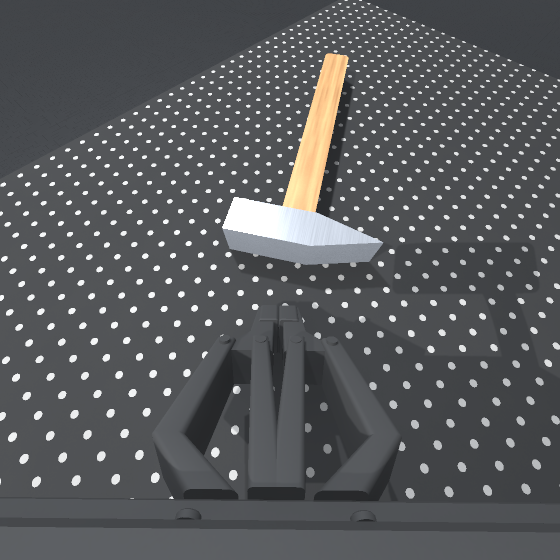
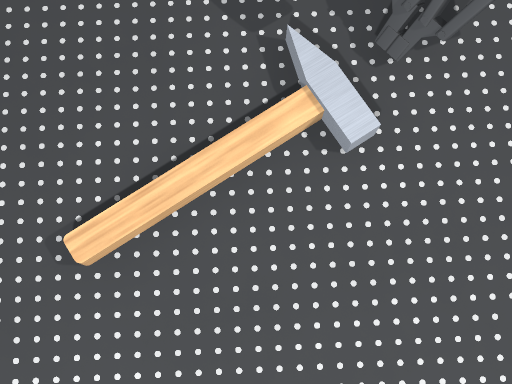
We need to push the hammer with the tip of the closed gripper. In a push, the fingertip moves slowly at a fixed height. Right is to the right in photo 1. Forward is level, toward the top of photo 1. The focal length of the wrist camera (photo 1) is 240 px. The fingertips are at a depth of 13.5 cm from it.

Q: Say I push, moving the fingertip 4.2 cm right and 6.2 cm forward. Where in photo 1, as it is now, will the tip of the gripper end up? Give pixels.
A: (342, 229)

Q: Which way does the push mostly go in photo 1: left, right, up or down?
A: up

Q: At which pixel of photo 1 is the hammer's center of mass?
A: (292, 219)

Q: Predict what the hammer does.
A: It slides, and turns counterclockwise by about 30° (seen from above).

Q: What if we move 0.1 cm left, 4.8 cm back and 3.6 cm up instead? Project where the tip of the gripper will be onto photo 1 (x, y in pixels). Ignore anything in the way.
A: (276, 434)

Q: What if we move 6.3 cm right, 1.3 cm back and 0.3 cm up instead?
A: (396, 345)
